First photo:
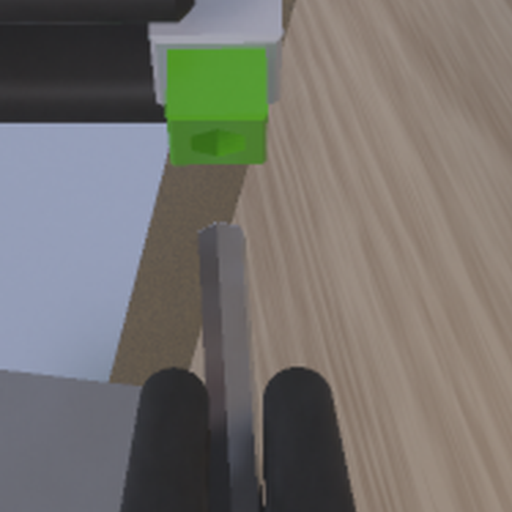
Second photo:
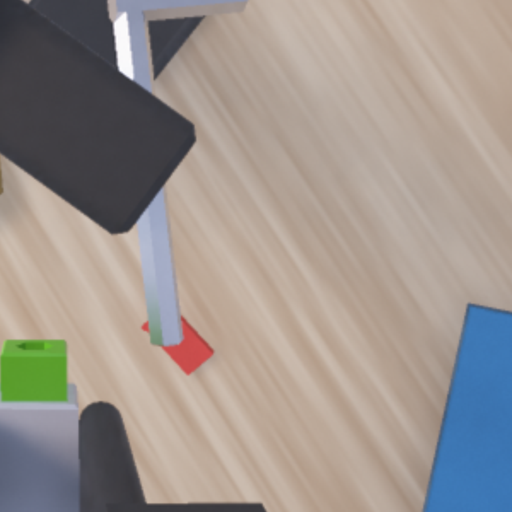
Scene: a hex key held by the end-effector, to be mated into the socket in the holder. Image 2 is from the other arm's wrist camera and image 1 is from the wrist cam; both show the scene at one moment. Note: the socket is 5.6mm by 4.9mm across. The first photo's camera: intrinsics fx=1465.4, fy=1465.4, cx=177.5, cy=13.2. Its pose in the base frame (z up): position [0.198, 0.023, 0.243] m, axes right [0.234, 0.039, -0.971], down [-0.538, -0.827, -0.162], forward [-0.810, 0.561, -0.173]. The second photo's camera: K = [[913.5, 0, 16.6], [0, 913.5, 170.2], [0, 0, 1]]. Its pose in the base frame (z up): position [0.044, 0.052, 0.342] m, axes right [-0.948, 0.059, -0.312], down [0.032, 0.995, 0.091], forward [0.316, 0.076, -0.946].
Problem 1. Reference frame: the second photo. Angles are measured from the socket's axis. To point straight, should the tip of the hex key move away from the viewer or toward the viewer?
away
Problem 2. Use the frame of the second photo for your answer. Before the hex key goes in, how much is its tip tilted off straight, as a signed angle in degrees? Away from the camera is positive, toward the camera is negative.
-2.1°
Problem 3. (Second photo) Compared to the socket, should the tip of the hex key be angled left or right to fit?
Left.
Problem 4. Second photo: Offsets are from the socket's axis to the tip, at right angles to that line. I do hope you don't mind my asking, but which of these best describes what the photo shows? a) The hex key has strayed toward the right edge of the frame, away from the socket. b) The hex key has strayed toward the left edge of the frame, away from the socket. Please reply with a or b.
a
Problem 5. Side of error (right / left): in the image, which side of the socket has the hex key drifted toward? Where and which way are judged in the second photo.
Right
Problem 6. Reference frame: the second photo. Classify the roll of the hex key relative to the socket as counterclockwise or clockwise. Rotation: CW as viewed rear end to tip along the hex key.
Counterclockwise
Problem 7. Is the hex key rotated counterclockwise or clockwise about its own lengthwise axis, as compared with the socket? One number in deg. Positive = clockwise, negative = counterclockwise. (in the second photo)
-11.6
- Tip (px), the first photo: [221, 232]
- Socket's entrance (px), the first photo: [217, 143]
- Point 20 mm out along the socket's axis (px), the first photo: [219, 358]
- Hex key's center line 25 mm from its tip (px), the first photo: [235, 474]
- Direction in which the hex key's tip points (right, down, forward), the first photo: [-0.03, -0.79, 0.61]
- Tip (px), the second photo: [167, 343]
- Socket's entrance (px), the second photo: [34, 346]
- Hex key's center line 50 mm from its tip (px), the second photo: [129, 7]
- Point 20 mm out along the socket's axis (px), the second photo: [33, 212]
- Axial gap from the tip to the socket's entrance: 0.4 mm
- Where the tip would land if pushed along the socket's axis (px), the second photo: [167, 345]
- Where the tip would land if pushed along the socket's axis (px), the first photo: [221, 229]
